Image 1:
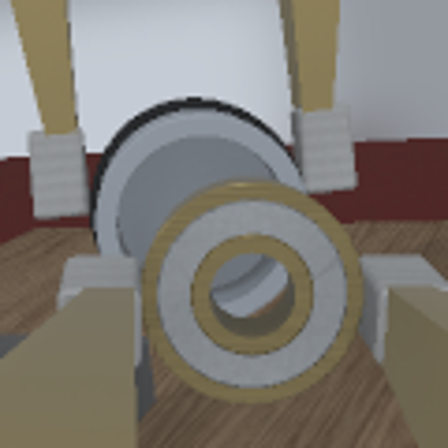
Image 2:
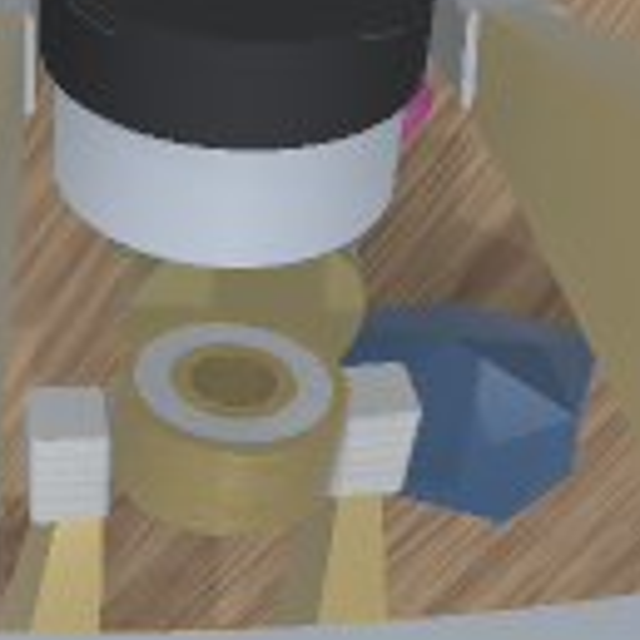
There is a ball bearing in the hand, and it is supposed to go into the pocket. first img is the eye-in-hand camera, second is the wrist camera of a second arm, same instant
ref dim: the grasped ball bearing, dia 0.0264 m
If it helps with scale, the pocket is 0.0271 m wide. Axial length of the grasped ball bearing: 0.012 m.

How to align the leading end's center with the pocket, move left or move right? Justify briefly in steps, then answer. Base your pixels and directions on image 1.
Leading end at (248, 279), pocket at (203, 222)
Gap along the axis ≈ 30.5 mm
Pushed straight in, it lands at (226, 237)
Its miss has a component of 23.7 px right
Scale that way ≈ 6.41 px/mm
Offset = 23.7 / 6.41 = 3.7 mm
Final answer: left

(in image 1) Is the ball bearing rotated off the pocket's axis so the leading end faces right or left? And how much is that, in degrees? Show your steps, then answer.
Leading end at (248, 279)
10 mm back along its center line: (251, 292)
If it were straight, that would be at (257, 297)
The difference has a component of 5.5 px left
At about 8.37 px/mm, that's 5.5 / 8.37 = 0.7 mm
Its back end leans asin(0.7 / 10) = 4° that way, so its leading end points right
Final answer: right, 4°

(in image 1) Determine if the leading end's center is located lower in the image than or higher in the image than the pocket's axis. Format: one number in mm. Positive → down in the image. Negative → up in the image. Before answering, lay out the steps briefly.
Leading end at (248, 279), pocket at (203, 222)
Gap along the axis ≈ 30.5 mm
Pushed straight in, it lands at (226, 237)
Its miss has a component of 15.5 px down in the image
Scale that way ≈ 6.33 px/mm
Offset = 15.5 / 6.33 = 2.4 mm
Final answer: 2.4
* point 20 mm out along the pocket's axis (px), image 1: (213, 245)
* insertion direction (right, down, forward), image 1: [-0.02, -0.11, 0.99]
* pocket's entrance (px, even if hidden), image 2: (223, 169)
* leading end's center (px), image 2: (233, 379)
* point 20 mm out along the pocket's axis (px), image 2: (211, 324)
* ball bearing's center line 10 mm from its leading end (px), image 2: (222, 446)
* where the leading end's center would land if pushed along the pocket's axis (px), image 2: (255, 154)
